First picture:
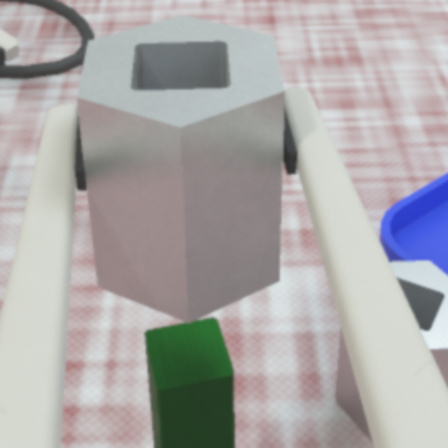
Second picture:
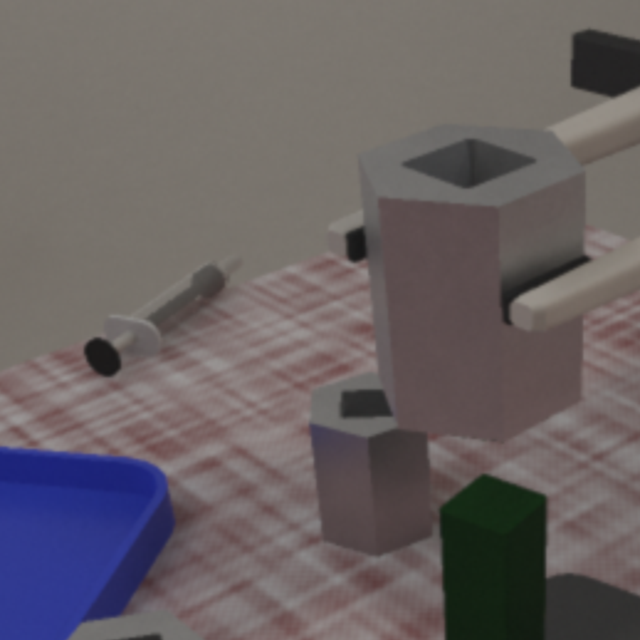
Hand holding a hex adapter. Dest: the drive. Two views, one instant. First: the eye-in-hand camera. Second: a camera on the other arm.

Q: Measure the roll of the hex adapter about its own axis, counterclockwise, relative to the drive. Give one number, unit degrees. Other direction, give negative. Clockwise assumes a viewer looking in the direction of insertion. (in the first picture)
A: -12
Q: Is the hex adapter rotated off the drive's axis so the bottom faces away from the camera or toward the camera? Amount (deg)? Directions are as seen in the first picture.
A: 1° toward
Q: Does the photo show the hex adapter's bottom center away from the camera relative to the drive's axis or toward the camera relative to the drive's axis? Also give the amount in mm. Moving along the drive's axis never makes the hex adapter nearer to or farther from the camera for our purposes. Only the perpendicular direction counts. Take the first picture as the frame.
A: 2.0 mm away
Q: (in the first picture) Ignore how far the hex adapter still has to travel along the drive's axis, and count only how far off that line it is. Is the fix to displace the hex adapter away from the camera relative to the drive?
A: No
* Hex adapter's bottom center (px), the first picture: x=188, y=250
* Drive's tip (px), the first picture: x=188, y=351
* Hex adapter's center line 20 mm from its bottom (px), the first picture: x=184, y=142
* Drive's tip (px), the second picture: x=493, y=502
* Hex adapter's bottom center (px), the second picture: x=478, y=389
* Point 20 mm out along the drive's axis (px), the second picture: x=491, y=387
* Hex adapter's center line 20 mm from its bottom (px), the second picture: x=472, y=257
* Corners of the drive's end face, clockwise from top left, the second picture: x=436, y=509, x=482, y=472, x=549, y=496, x=504, y=535
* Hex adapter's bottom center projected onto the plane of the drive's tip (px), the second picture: x=480, y=506
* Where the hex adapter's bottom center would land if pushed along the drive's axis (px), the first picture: x=192, y=341
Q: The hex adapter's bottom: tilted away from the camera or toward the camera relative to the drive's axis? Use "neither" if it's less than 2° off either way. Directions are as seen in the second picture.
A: neither
